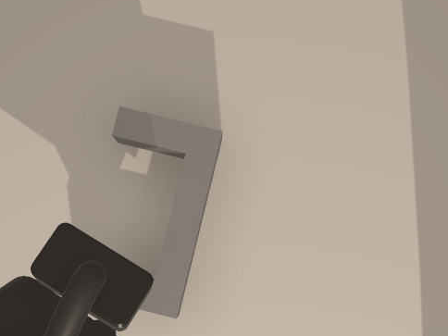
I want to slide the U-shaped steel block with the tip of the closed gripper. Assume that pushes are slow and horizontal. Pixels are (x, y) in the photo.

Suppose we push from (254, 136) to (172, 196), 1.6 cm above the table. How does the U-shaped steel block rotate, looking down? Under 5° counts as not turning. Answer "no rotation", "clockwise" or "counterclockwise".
counterclockwise
